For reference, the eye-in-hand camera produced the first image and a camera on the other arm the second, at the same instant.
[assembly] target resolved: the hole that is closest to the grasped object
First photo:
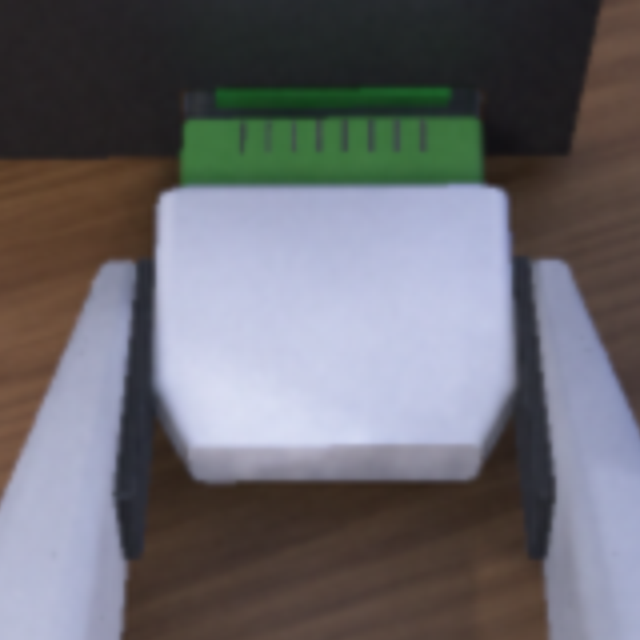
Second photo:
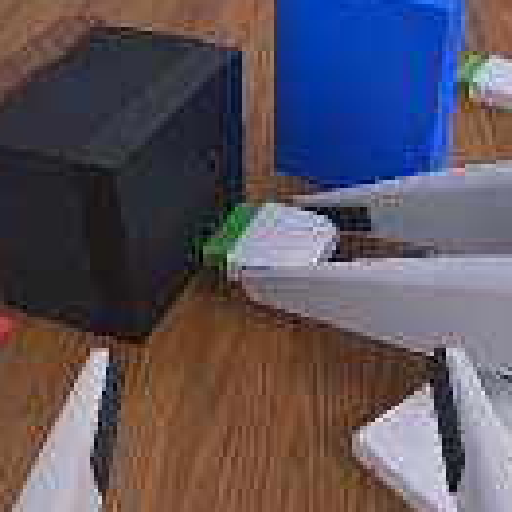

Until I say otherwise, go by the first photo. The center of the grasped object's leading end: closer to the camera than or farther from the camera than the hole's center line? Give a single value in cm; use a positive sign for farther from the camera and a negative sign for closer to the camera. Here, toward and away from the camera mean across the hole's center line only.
0.0
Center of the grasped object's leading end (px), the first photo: [332, 135]
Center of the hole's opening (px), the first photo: [332, 108]
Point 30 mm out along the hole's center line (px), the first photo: [333, 391]
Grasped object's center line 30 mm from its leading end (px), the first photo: [334, 422]
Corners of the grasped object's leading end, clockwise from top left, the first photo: [183, 117], [481, 115], [477, 151], [188, 153]
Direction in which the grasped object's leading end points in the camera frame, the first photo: [0.00, -0.89, 0.46]
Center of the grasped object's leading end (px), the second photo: [221, 232]
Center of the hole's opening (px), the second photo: [213, 229]
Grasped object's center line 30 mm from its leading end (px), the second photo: [311, 256]
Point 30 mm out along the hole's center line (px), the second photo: [302, 253]
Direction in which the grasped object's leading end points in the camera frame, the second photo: [-0.92, -0.30, 0.26]
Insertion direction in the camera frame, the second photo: [-0.92, -0.30, 0.26]
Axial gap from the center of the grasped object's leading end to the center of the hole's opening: 0.3 cm
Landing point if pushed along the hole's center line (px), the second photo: [213, 229]
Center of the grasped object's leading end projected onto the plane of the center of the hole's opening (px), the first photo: [332, 108]
